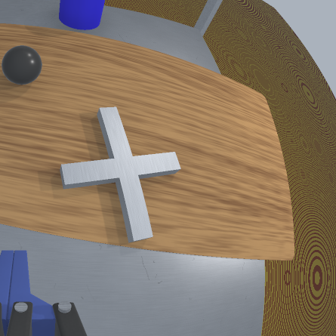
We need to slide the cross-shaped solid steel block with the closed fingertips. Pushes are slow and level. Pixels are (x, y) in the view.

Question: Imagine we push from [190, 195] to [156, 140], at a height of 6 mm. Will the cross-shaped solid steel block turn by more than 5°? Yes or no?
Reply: Yes
